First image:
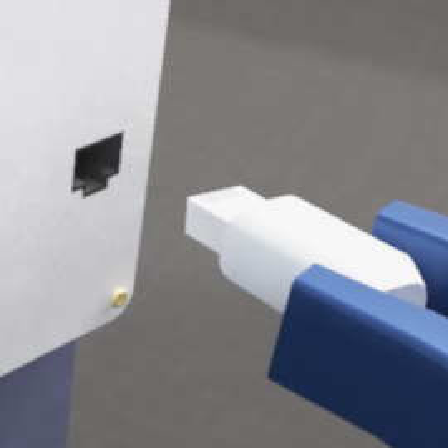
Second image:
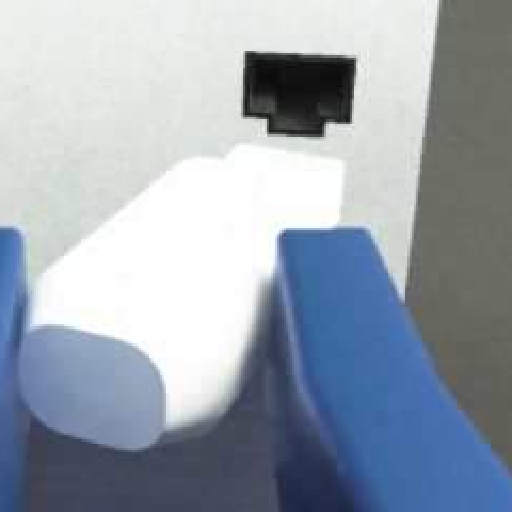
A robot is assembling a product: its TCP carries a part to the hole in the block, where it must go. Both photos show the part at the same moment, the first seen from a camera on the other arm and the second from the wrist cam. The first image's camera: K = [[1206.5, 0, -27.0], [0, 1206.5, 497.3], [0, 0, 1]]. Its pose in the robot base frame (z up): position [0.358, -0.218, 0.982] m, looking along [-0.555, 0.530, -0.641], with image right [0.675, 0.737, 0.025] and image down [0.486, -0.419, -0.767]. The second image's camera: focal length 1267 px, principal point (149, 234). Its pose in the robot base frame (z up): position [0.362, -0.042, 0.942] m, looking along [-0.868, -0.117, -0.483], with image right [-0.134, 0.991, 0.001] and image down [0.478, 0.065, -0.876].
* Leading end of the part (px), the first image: (212, 209)

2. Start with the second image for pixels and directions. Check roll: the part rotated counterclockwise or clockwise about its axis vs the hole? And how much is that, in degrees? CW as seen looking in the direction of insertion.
Clockwise, 0.1°
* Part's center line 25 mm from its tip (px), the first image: (297, 258)
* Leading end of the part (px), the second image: (290, 180)

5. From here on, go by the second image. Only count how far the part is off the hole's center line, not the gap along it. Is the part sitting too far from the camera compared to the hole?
No

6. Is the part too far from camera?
No

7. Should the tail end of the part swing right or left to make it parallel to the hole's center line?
Right

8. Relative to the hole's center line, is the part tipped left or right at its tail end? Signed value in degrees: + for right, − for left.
-16.5
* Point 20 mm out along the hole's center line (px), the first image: (174, 196)
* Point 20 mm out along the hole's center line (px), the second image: (292, 153)
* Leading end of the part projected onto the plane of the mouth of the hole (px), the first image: (98, 157)
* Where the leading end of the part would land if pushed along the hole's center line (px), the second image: (298, 81)
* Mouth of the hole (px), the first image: (97, 161)
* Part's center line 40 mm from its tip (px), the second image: (137, 338)

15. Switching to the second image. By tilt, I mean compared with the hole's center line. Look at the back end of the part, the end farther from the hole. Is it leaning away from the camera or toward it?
Toward it

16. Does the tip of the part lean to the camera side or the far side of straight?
It leans to the far side, by 4.8°.
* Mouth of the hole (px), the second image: (298, 87)
